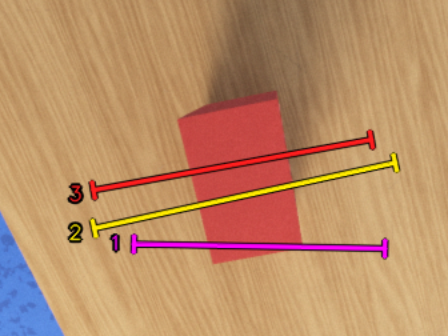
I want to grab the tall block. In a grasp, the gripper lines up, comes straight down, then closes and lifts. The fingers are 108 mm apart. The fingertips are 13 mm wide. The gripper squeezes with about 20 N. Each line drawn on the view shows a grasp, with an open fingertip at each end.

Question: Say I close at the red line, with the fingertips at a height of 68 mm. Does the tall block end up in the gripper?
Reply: Yes.
